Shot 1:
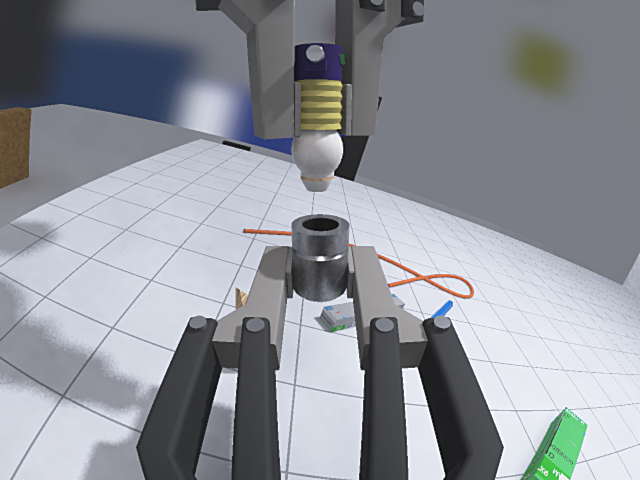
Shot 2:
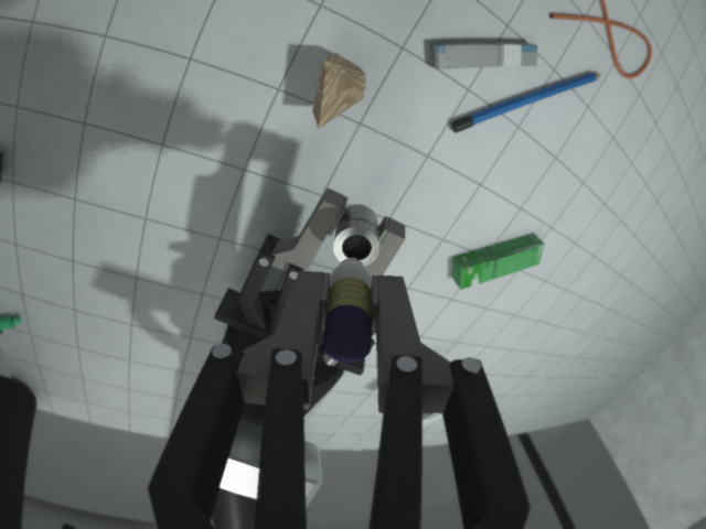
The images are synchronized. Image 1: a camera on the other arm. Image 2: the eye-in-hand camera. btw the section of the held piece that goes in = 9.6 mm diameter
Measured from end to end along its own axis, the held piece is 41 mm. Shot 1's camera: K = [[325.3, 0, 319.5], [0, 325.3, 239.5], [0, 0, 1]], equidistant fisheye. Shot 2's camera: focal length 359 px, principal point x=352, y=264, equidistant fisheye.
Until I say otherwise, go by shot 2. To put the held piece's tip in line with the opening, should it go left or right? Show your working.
Tip at x=351, y=264, opening at x=356, y=248
Gap along the axis ≈ 11.4 mm
Pushed straight in, it lands at x=352, y=249
Its miss has a component of 4.1 px left
Scale that way ≈ 2.59 px/mm
Offset = 4.1 / 2.59 = 1.6 mm
Answer: Right
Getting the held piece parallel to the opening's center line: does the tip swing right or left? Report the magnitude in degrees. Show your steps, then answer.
Tip at x=351, y=264
30 mm back along its center line: x=348, y=319
If it were straight, that would be at x=348, y=319
The difference has a component of 0.0 px left
At about 3.44 px/mm, that's 0.0 / 3.44 = 0.0 mm
Its rear end leans asin(0.0 / 30) = 0° that way
Answer: 0°
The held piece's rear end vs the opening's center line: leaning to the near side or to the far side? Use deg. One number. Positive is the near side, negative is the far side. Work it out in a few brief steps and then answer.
Tip at x=351, y=264
30 mm back along its center line: x=348, y=319
If it were straight, that would be at x=348, y=319
The difference has a component of 0.0 px to the near side
At about 2.59 px/mm, that's 0.0 / 2.59 = 0.0 mm
Its rear end leans asin(0.0 / 30) = 0° that way
Answer: 0
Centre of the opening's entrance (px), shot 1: x=320, y=224
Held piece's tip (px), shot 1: x=316, y=189
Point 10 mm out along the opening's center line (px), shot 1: x=320, y=192
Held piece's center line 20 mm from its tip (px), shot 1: x=317, y=120
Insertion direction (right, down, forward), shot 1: [-0.01, 0.91, 0.41]
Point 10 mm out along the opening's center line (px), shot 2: x=356, y=261
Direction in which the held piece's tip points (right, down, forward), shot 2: [0.03, -0.53, 0.85]
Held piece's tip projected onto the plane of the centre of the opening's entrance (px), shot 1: x=316, y=225
